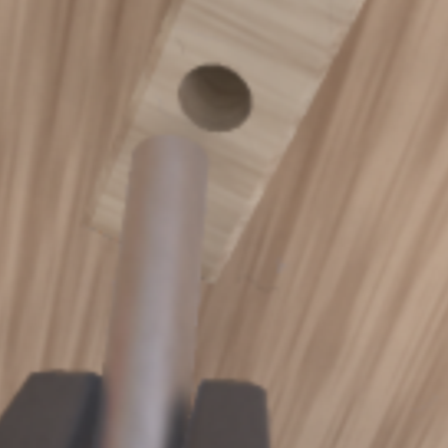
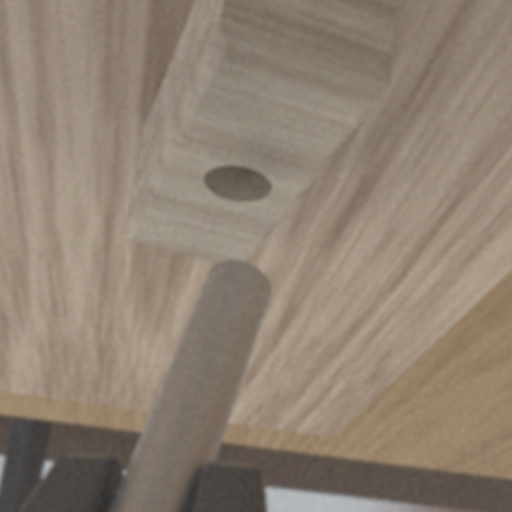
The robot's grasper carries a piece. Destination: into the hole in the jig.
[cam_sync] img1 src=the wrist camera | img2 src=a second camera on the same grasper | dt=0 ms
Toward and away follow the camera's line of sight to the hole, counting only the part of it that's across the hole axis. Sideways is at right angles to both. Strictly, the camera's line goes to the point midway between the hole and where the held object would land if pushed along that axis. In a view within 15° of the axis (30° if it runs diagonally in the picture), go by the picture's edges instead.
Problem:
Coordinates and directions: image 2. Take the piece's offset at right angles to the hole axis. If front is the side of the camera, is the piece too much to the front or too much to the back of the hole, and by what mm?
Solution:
Too much to the front, 1.1 mm.

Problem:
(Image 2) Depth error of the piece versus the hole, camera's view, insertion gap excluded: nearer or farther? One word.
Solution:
nearer

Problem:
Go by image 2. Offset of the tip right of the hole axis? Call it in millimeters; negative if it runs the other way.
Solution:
+2.0

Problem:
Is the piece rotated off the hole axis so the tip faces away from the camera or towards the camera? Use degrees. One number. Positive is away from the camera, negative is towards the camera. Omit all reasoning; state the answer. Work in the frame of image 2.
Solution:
+18

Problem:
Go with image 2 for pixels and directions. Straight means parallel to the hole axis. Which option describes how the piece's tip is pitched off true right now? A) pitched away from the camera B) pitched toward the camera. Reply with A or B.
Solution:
A

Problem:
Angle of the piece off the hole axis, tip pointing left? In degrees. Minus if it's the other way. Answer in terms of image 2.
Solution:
-10

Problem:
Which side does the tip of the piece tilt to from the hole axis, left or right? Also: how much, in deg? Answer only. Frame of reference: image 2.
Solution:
10° right
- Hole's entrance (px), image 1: [215, 98]
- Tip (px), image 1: [170, 161]
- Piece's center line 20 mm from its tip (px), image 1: [155, 302]
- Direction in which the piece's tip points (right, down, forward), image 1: [-0.03, -0.79, 0.61]
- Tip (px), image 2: [239, 284]
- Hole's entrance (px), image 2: [237, 184]
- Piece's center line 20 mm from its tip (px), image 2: [197, 398]
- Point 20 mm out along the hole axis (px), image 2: [221, 311]
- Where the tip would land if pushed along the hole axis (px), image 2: [252, 182]
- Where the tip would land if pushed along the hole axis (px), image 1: [199, 102]

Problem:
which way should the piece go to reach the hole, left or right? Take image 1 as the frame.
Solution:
right

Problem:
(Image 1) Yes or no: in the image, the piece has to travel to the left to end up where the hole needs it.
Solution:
No

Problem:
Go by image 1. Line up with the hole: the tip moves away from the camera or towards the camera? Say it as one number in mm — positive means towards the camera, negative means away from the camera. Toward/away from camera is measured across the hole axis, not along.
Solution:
+1.6

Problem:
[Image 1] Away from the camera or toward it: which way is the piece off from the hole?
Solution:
away
